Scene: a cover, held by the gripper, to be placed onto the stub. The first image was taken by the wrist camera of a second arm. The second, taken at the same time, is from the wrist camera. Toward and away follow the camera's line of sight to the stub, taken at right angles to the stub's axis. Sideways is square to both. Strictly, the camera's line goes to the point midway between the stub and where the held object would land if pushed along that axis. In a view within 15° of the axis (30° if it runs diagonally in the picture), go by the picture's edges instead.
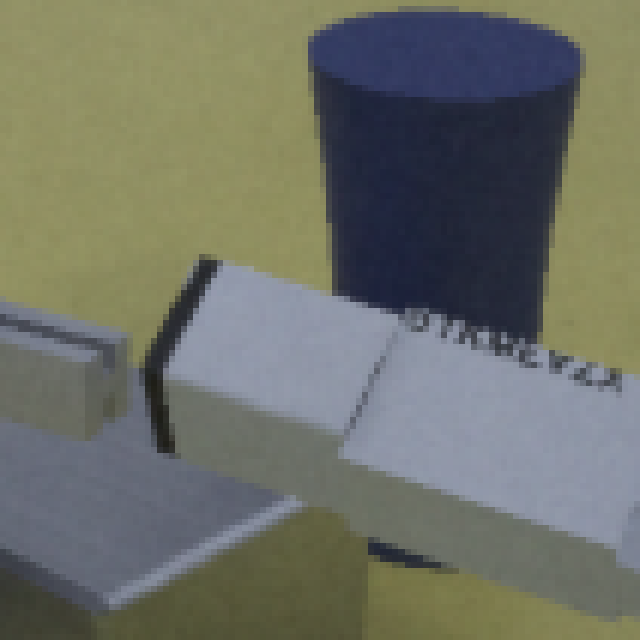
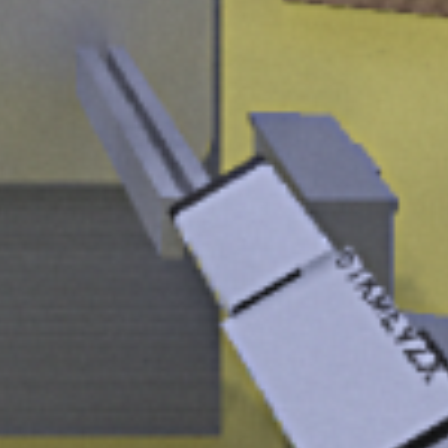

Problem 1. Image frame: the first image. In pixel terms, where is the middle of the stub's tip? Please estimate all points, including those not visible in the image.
(107, 387)

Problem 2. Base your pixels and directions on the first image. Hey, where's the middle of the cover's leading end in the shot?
(177, 352)

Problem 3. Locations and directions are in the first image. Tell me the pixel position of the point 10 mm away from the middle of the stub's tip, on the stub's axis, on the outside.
(214, 416)

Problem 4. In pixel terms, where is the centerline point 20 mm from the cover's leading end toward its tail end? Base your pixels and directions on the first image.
(407, 427)

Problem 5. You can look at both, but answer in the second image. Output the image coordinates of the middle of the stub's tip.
(191, 227)

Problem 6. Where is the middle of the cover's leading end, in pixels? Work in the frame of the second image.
(236, 222)

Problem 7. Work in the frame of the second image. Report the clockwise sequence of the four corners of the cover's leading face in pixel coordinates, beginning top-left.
(164, 206), (259, 150), (307, 237), (213, 293)

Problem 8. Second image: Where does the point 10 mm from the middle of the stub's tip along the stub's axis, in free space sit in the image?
(217, 271)

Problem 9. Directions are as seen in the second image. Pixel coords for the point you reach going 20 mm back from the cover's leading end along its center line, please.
(318, 341)

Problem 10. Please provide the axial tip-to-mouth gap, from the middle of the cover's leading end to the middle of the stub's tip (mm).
4

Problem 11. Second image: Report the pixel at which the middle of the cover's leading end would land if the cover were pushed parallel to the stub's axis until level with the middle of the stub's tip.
(224, 203)

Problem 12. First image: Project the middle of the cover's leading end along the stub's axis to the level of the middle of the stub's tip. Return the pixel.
(131, 340)

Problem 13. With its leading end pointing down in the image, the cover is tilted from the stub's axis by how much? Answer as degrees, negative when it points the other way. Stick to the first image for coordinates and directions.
-3

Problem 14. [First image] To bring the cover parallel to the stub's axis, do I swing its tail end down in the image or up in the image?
Up

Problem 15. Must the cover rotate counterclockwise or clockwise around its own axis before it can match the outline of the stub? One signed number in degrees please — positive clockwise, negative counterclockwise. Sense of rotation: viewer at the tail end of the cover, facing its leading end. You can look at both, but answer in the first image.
30

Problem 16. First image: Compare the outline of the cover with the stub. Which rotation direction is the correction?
Clockwise

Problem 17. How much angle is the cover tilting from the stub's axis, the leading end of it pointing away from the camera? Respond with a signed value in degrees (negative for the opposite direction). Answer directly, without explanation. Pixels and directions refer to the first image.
-8

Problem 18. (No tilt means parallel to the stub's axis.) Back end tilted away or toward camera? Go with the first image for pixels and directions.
away

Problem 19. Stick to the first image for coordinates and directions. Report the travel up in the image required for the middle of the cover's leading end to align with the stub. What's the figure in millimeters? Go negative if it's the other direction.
-4

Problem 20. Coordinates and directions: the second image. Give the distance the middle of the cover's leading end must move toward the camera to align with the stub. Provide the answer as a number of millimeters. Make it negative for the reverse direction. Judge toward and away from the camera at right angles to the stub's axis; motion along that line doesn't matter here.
0
